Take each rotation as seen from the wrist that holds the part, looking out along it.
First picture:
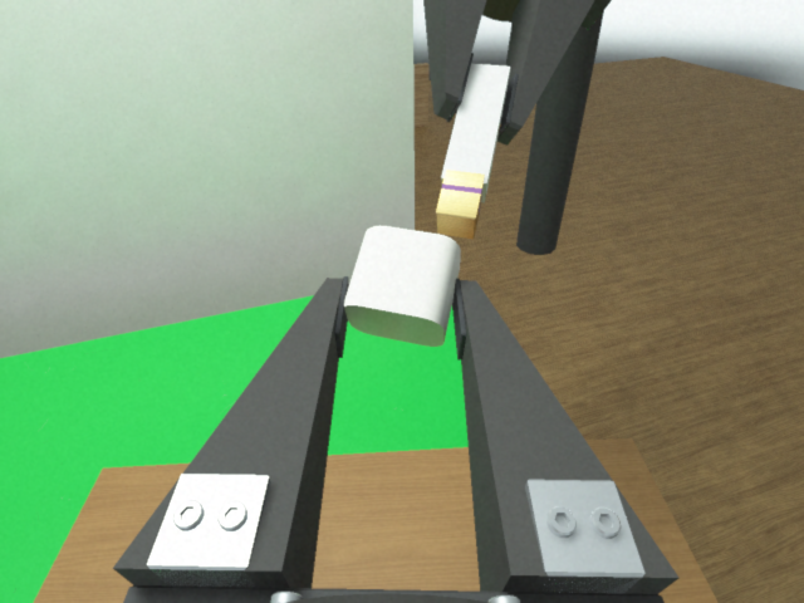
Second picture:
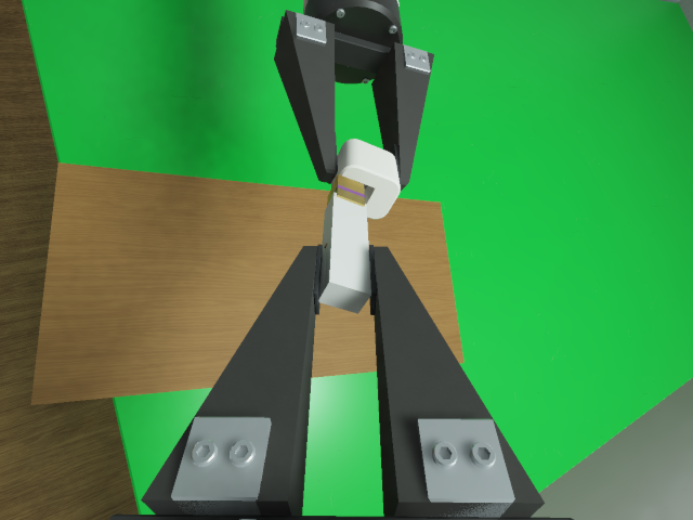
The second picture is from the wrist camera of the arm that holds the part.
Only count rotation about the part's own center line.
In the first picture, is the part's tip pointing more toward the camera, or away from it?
toward
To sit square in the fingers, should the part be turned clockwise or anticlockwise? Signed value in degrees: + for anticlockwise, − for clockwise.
23
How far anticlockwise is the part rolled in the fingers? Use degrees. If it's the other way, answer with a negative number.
-23
